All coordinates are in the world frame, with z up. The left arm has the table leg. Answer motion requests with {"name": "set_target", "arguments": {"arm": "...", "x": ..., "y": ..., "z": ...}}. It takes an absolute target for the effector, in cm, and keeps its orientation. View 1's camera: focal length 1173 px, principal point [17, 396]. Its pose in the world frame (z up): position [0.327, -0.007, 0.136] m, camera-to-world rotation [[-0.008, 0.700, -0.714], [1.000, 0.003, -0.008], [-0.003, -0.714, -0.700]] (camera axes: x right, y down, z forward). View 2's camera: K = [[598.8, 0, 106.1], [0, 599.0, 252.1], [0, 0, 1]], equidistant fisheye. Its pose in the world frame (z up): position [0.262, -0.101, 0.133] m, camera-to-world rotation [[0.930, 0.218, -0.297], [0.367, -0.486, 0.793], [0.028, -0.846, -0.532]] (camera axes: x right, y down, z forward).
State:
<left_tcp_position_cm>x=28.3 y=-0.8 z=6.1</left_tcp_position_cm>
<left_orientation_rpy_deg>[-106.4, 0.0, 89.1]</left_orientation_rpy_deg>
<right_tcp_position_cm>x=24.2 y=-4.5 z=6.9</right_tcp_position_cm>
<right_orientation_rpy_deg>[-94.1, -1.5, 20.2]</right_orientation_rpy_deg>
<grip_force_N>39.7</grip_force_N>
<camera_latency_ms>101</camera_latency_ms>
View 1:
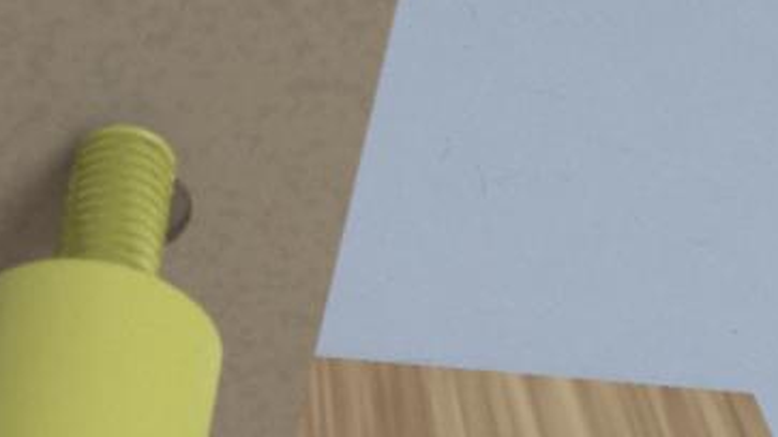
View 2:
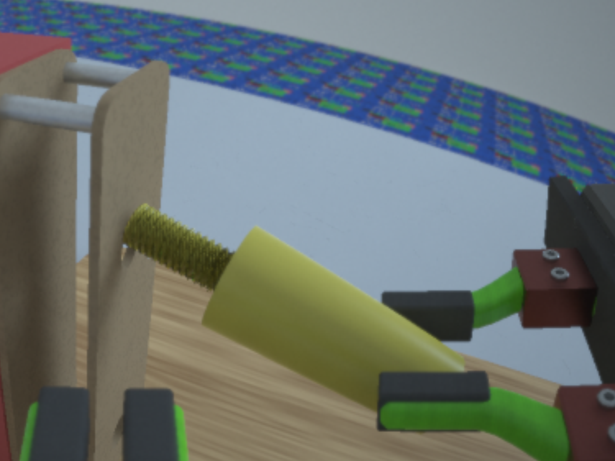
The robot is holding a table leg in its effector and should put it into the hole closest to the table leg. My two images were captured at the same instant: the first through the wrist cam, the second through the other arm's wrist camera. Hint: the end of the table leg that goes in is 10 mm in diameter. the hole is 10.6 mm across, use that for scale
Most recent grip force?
39.7 N

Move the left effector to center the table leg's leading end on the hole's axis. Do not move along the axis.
{"name": "set_target", "arguments": {"arm": "left", "x": 28.3, "y": -0.6, "z": 5.4}}

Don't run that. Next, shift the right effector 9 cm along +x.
{"name": "set_target", "arguments": {"arm": "right", "x": 33.2, "y": -4.5, "z": 6.9}}
